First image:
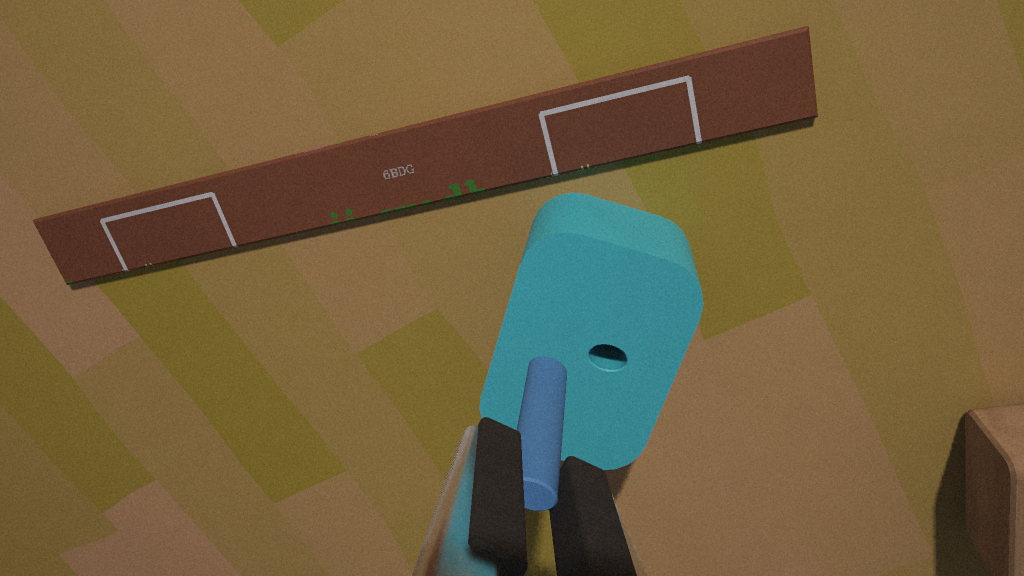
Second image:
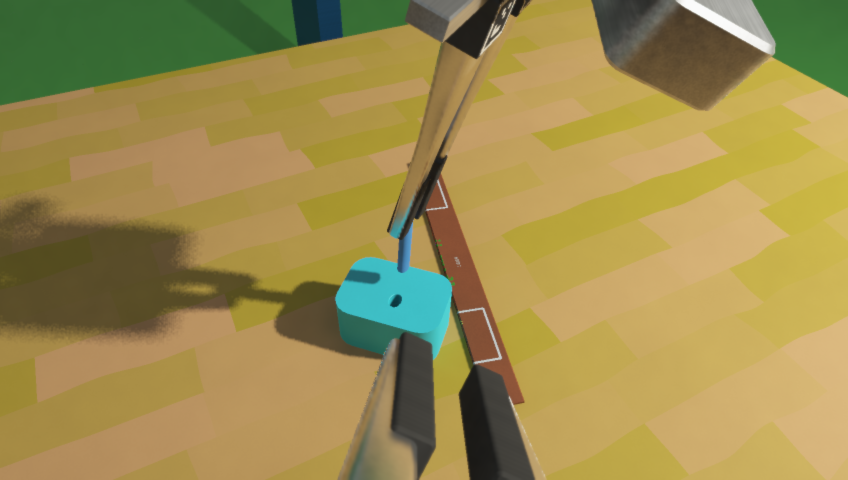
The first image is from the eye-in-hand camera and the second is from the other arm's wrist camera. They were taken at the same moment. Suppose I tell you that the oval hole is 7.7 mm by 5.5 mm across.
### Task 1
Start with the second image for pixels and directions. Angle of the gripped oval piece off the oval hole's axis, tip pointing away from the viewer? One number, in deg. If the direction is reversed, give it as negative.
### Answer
1
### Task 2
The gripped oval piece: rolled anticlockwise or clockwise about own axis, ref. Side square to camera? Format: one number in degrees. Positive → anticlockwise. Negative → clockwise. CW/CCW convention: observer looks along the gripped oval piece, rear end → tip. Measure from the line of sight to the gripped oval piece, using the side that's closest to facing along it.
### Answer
-20
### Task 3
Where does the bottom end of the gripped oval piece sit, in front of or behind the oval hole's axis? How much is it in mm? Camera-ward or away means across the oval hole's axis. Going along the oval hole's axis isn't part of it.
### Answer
11 mm behind
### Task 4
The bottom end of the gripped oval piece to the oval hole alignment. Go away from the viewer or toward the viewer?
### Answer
toward
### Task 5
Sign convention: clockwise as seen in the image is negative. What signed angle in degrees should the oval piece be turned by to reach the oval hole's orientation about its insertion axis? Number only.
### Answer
4
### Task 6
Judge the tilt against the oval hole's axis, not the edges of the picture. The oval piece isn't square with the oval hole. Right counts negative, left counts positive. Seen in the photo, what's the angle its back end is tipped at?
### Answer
-3°
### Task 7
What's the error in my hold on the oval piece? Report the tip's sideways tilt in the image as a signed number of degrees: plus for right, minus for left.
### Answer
-3°
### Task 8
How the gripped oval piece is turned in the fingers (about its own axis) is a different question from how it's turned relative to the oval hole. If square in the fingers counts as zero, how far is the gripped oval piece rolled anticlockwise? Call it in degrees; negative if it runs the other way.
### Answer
6
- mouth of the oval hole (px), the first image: (607, 358)
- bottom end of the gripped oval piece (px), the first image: (547, 368)
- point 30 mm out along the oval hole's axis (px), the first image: (606, 449)
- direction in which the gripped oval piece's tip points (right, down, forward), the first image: [0.11, -0.36, 0.93]
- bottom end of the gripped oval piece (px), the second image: (403, 267)
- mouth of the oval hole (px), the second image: (395, 300)
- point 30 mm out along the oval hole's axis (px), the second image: (394, 256)
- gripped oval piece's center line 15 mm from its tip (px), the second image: (404, 245)
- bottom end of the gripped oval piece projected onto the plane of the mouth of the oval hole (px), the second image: (403, 282)
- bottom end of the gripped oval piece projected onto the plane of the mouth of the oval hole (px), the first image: (552, 341)
